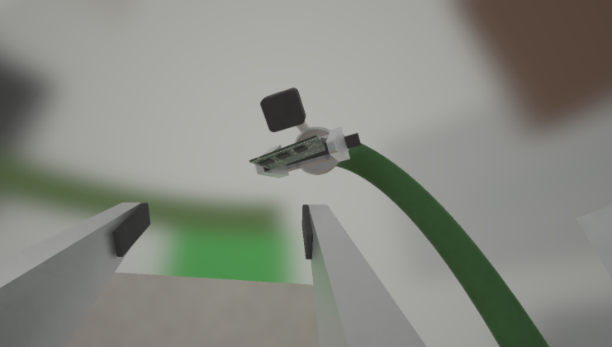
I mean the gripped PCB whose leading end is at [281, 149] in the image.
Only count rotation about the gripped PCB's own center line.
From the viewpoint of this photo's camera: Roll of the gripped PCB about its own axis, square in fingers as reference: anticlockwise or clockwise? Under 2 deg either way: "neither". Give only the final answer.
Anticlockwise

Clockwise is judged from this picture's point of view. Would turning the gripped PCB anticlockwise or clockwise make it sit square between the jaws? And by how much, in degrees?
4 deg clockwise

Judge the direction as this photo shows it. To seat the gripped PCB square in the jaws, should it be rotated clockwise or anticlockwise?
Clockwise

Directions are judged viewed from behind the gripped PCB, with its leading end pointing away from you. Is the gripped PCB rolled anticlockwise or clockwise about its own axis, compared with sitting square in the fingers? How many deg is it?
4 deg clockwise
